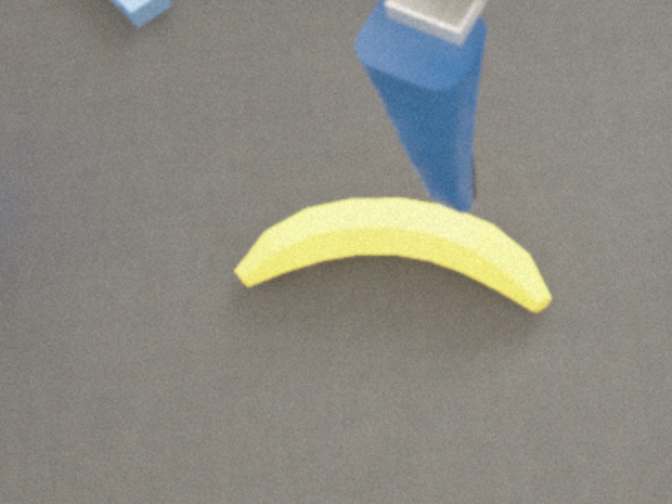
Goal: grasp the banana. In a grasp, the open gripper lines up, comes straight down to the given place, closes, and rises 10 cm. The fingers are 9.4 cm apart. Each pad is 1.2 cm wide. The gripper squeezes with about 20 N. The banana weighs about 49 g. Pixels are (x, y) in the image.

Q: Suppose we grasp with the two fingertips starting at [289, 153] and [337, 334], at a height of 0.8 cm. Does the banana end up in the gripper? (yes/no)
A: yes
